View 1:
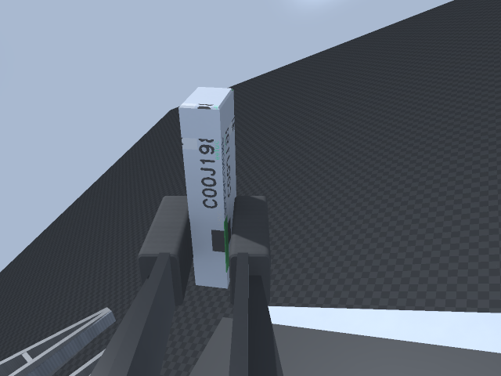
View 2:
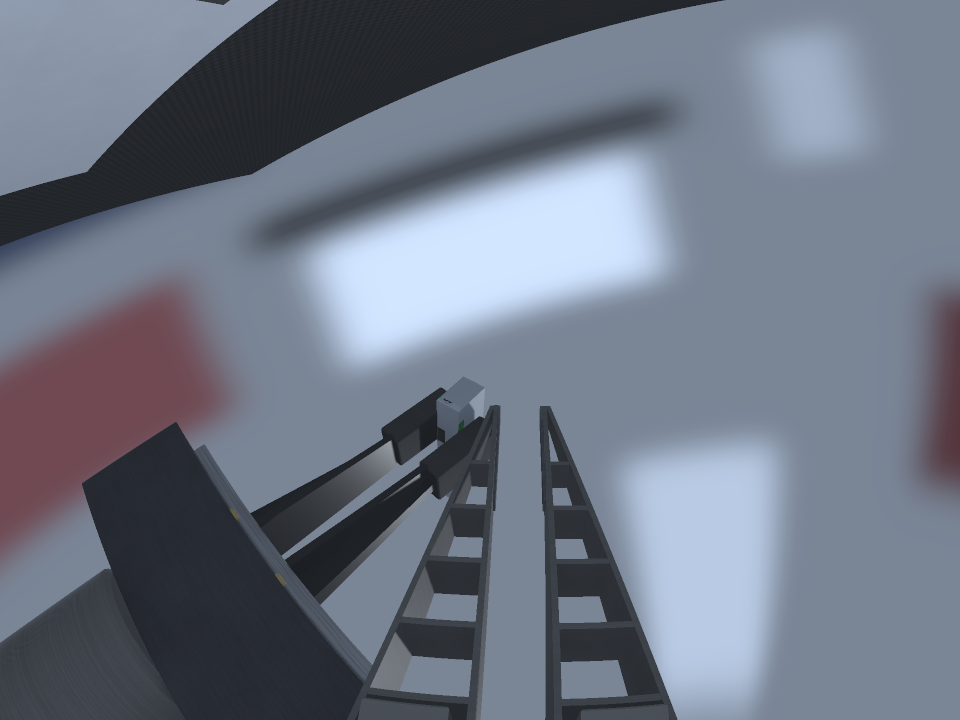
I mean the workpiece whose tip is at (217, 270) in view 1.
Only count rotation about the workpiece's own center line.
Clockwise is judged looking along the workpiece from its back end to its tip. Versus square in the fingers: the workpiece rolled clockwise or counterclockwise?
Clockwise
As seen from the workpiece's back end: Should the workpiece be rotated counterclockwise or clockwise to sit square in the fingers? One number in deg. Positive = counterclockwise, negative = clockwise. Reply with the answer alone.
9
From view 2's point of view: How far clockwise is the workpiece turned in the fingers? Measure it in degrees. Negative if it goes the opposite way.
-9
